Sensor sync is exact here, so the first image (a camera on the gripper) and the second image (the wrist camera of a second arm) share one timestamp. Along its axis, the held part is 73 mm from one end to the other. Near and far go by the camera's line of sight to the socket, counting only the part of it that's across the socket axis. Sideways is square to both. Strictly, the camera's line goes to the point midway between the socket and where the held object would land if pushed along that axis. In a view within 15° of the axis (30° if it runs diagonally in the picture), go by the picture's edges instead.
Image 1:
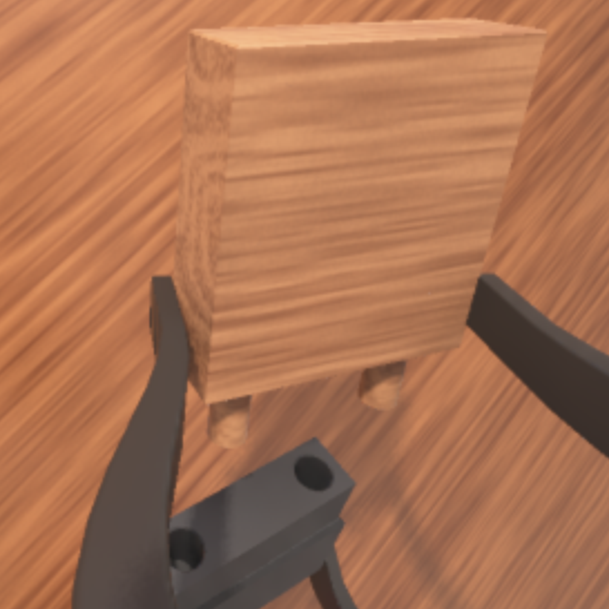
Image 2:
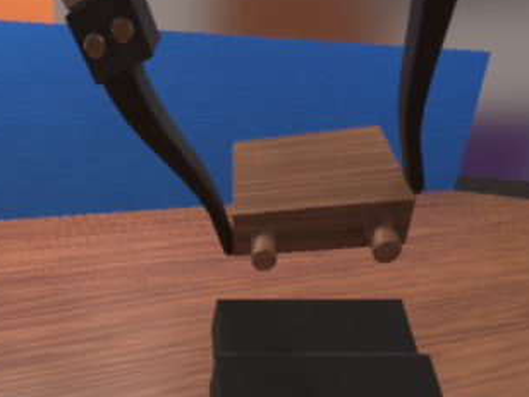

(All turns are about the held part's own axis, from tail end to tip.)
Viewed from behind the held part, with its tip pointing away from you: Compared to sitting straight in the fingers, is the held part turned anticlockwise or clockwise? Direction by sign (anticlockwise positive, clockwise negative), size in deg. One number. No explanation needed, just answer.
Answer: 16
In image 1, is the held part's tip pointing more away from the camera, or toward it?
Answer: Away
